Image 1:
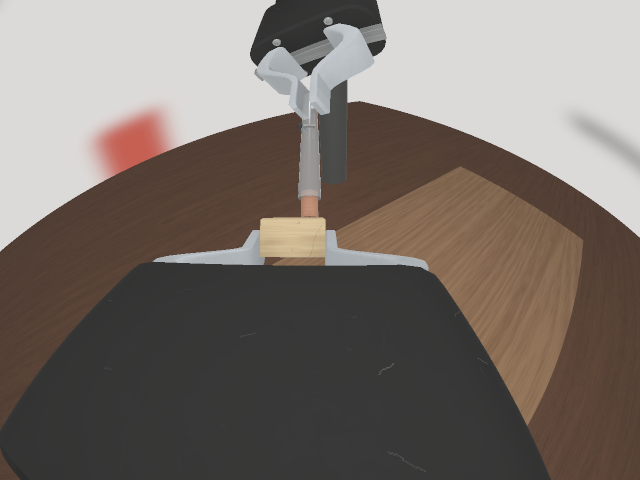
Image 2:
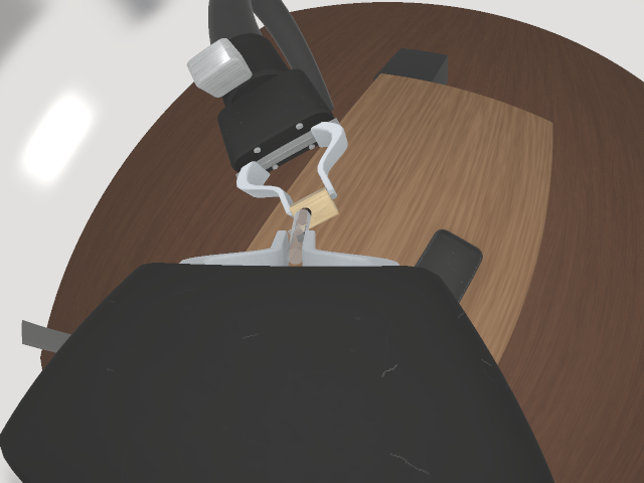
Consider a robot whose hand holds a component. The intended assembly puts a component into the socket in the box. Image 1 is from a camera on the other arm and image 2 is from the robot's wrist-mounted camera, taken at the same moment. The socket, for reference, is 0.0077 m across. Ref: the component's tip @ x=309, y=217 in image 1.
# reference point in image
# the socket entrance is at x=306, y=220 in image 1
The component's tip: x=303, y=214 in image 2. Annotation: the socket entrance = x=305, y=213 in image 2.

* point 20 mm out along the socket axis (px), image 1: x=307, y=176
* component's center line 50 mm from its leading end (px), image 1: x=309, y=119
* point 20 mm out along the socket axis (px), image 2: x=303, y=221
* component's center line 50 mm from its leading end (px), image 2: x=297, y=243
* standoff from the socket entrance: 0.8 mm
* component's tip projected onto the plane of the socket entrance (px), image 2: x=303, y=213
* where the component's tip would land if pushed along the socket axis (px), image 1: x=309, y=219
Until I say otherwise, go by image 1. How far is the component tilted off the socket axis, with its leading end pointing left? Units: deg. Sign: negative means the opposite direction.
0
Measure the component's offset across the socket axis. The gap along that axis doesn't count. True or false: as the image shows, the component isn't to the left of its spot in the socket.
True
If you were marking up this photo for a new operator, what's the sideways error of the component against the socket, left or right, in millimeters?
Right, 1.3 mm
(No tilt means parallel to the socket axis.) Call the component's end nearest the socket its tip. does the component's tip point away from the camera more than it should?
no
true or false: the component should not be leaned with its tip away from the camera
false
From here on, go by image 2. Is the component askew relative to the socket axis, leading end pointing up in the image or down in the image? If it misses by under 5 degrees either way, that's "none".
none
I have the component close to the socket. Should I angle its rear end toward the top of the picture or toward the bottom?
Top
